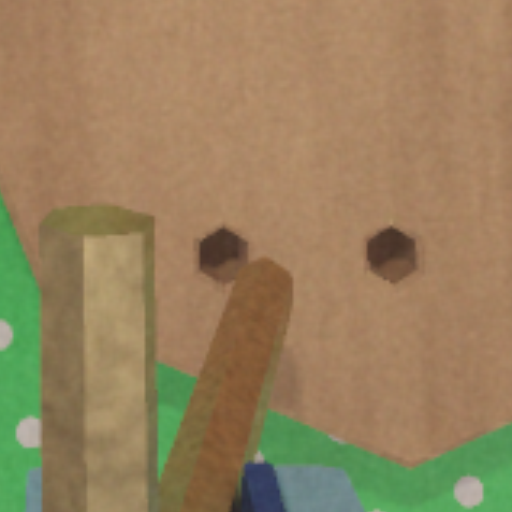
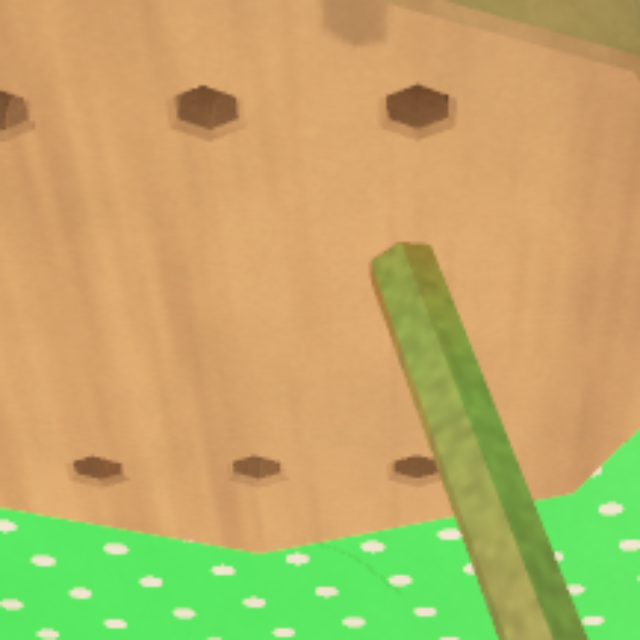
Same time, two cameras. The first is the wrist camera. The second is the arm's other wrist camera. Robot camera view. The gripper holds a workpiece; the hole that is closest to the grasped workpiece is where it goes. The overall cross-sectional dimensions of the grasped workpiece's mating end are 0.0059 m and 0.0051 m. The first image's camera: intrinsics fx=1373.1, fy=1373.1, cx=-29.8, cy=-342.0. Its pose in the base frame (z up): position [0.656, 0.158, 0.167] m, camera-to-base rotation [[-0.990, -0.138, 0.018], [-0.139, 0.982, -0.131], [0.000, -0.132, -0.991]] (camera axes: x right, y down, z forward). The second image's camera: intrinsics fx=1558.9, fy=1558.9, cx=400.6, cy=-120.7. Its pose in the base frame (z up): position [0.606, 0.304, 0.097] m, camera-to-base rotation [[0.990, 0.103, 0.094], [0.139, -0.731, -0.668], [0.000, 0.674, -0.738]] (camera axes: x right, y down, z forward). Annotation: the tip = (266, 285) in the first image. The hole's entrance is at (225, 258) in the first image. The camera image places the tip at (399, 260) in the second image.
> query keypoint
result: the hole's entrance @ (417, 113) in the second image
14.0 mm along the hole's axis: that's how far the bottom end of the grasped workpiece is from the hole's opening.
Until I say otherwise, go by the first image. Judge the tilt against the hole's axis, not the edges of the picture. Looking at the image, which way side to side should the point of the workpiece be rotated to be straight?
Left

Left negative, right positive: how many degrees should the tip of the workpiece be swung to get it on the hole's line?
-18°

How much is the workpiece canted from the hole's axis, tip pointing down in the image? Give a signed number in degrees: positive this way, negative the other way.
-1

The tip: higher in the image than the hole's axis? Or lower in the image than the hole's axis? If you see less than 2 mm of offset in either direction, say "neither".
neither

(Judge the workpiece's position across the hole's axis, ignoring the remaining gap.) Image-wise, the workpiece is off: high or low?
High
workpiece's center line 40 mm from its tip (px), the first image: (210, 466)
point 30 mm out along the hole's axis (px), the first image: (288, 361)
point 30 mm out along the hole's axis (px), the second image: (420, 436)
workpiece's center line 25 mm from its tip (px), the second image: (508, 549)
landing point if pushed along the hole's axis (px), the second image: (399, 123)
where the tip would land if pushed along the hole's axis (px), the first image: (239, 244)
